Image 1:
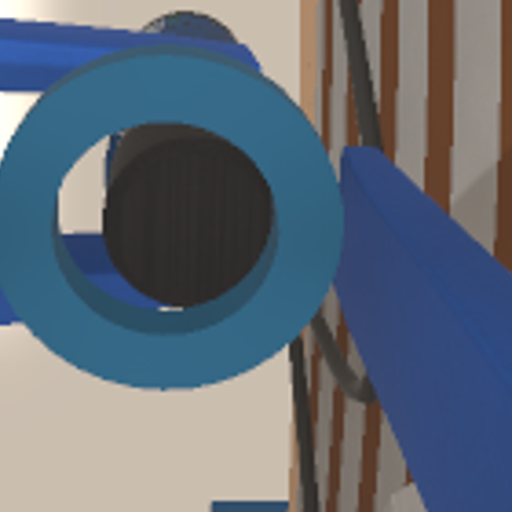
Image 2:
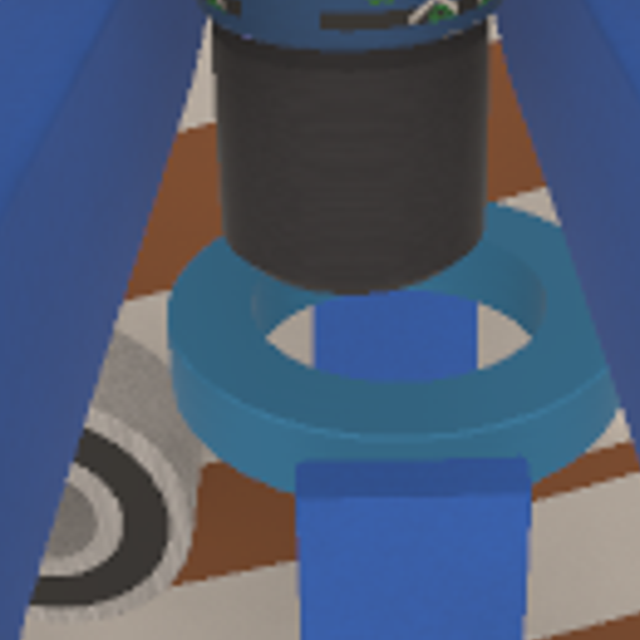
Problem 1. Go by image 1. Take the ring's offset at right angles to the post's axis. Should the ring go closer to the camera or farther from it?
Farther

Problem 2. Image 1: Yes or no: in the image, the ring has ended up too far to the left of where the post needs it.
Yes

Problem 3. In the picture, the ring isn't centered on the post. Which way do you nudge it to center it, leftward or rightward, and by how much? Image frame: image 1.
Rightward, 4 mm

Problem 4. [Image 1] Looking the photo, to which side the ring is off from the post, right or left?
Left
